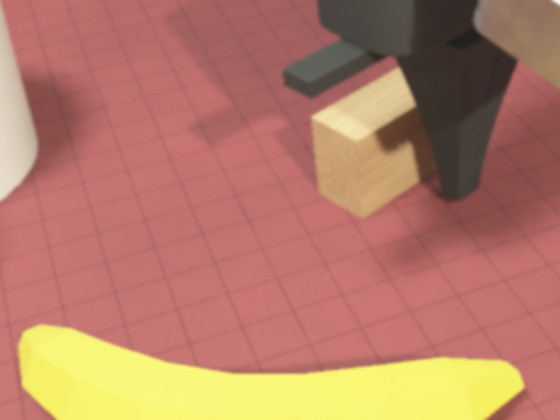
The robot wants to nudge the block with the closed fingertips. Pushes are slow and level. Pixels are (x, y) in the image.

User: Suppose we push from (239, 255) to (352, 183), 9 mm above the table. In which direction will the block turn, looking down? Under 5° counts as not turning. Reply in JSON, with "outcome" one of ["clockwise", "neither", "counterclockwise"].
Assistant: {"outcome": "neither"}
